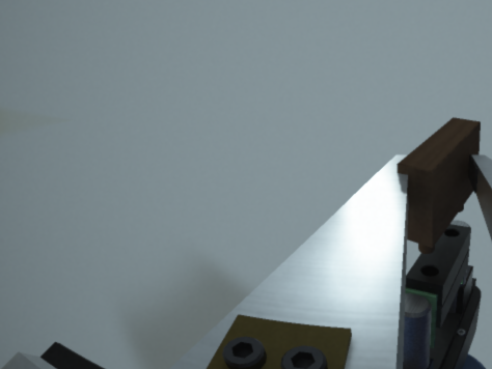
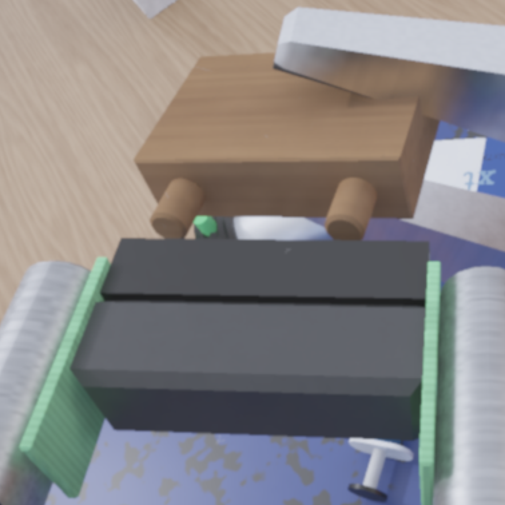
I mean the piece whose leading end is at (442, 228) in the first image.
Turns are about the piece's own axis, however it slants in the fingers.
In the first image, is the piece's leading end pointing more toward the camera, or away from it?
Away
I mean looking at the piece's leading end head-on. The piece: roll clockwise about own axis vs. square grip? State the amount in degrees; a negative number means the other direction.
-28
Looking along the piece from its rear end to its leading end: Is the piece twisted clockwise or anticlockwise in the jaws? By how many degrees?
Clockwise, 28°
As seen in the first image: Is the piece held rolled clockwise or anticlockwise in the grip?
Clockwise
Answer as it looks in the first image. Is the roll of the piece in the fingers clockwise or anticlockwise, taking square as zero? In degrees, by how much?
Clockwise, 28°
